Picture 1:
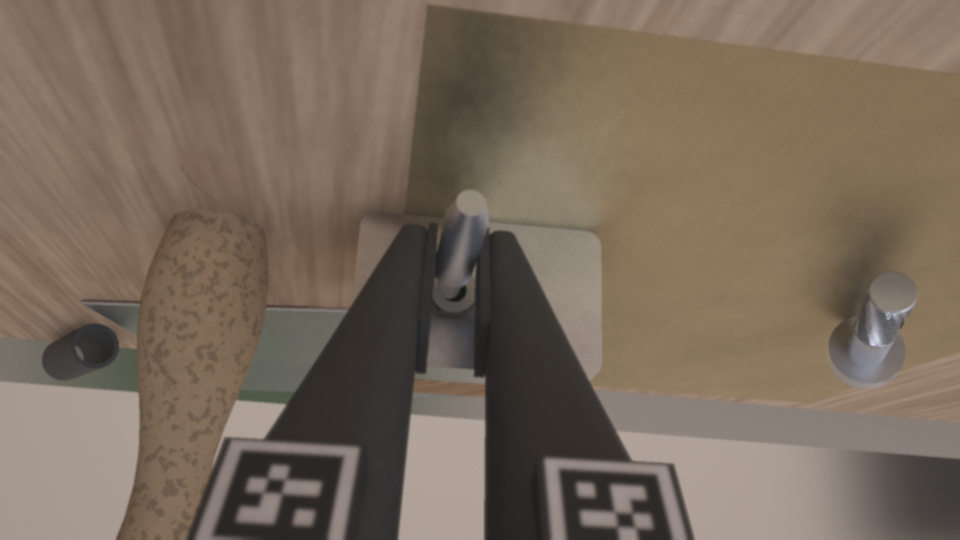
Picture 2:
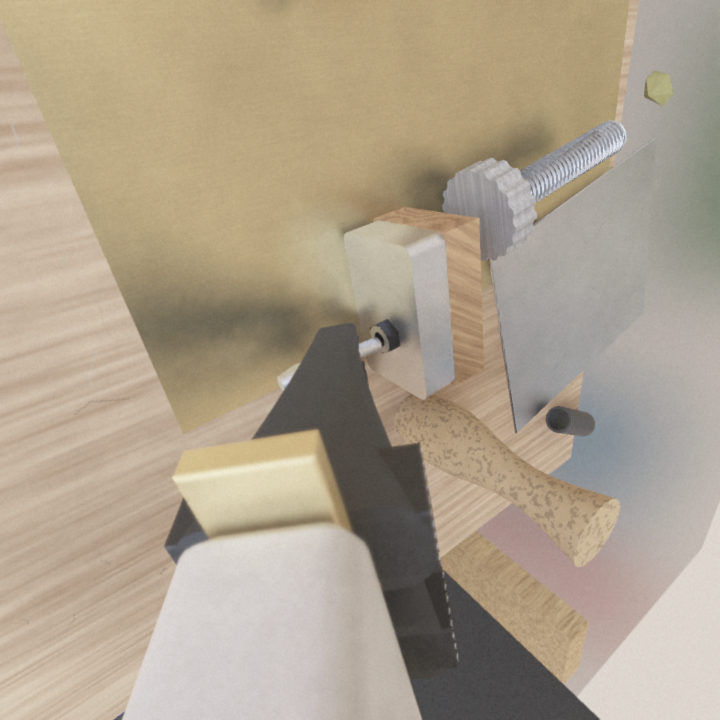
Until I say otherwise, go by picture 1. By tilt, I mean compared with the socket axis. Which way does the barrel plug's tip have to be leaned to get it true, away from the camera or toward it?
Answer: Away

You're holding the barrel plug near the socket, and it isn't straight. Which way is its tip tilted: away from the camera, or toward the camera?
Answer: toward

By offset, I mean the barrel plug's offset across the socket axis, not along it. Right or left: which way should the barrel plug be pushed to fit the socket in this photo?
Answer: It should be pushed to the right.

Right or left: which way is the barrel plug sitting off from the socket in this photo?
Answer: left

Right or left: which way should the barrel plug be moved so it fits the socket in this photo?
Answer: right
